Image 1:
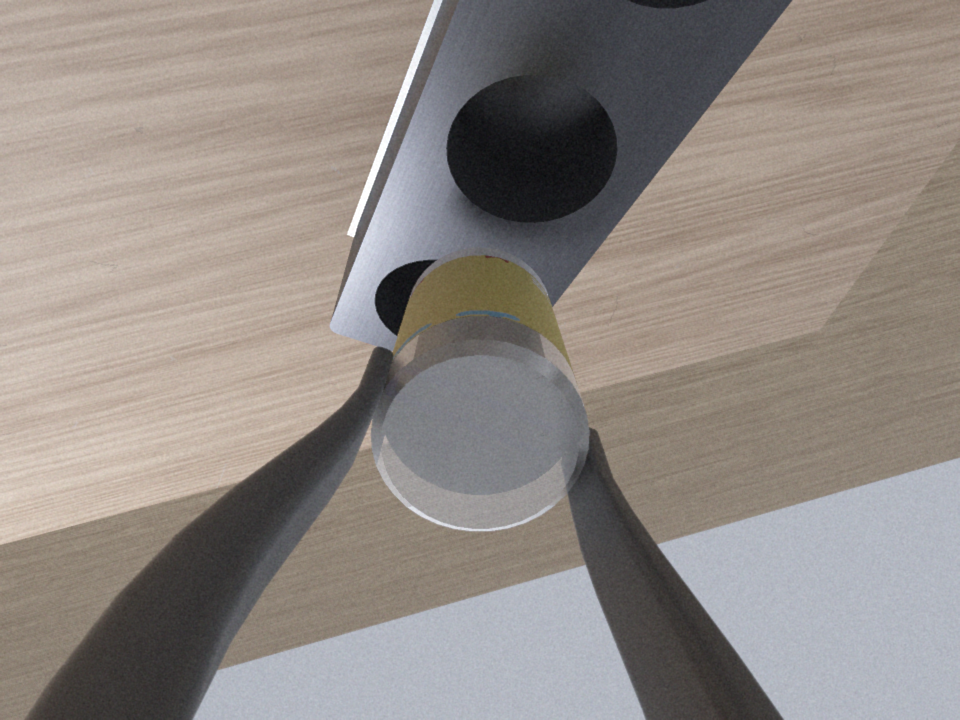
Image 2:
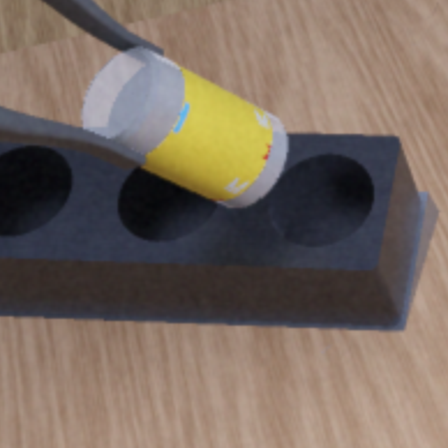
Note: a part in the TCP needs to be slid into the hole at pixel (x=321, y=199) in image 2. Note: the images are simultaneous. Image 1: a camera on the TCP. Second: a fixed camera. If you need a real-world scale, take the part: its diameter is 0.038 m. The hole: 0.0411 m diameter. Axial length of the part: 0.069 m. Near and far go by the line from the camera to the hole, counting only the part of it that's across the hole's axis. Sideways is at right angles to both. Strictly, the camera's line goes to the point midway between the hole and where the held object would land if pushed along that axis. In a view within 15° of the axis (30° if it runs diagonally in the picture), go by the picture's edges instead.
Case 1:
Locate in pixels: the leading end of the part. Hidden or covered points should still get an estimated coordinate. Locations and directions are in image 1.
[479, 316]
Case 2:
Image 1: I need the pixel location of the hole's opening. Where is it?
[441, 309]
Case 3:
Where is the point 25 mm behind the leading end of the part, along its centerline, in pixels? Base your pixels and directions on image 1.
[479, 351]
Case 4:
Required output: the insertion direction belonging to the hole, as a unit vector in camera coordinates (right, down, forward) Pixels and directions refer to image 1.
[0.06, -0.78, 0.63]
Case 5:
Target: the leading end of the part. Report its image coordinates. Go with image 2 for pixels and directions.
[253, 162]
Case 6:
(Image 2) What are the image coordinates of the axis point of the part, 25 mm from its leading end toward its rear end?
[206, 139]
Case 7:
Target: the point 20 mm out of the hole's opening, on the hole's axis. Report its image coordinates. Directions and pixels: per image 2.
[310, 173]
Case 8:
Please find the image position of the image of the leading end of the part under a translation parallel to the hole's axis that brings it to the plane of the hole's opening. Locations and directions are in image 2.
[265, 188]
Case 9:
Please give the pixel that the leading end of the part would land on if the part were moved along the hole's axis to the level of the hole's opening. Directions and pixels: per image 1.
[483, 264]
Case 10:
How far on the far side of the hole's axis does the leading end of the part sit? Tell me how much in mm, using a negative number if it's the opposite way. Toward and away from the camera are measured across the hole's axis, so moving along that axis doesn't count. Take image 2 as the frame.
15.8
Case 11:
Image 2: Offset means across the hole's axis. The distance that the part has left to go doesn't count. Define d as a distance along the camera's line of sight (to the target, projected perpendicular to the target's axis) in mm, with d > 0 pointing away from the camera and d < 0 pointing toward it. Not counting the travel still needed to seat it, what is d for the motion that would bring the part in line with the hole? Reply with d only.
-15.8
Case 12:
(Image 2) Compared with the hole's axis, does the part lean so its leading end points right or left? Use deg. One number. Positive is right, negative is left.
28
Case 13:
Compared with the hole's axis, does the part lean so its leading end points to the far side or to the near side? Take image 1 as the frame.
far side
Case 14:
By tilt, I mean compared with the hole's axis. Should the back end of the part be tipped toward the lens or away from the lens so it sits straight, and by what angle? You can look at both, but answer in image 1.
Away from the lens, 29°
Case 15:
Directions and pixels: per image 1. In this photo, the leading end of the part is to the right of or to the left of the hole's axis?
right
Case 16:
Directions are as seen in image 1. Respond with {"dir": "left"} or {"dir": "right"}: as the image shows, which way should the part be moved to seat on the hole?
{"dir": "left"}
